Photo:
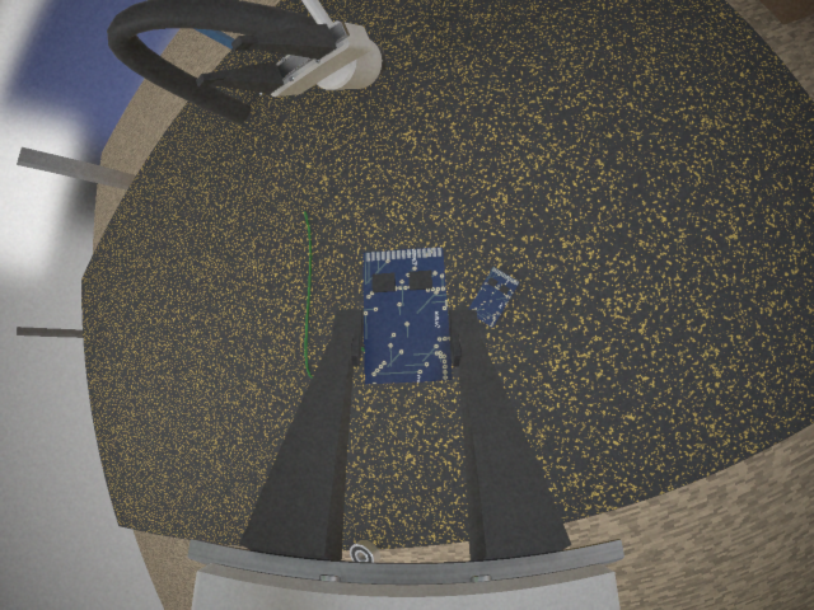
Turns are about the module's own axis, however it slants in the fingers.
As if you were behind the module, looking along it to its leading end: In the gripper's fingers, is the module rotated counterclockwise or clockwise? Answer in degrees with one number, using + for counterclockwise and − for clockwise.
4
